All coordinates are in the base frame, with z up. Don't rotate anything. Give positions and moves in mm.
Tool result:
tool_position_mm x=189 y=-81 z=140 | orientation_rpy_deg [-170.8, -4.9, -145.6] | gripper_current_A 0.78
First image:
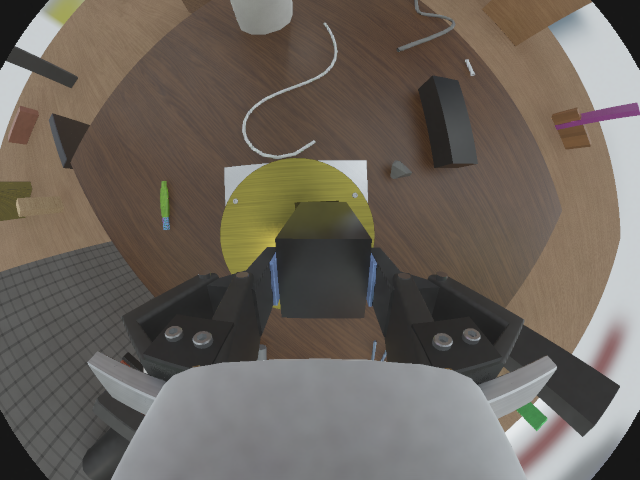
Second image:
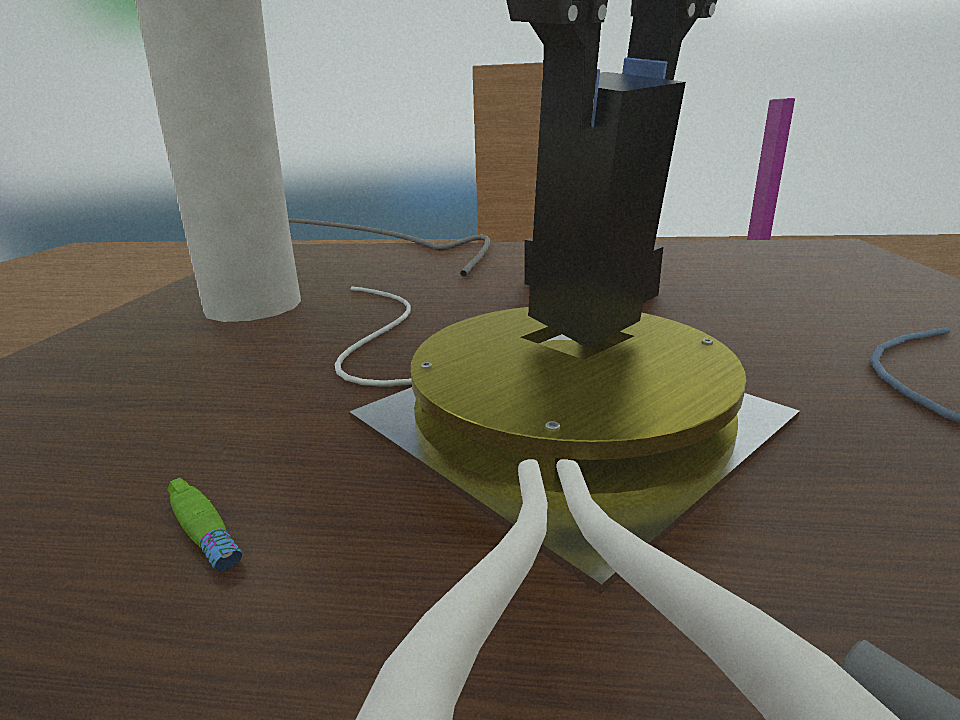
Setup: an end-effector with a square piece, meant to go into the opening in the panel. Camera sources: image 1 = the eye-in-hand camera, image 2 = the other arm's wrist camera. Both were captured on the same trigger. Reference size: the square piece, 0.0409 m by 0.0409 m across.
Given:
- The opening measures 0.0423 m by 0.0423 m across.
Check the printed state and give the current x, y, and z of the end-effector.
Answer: x=189 y=-81 z=140
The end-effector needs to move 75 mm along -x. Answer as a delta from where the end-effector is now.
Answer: x=-75 y=0 z=0
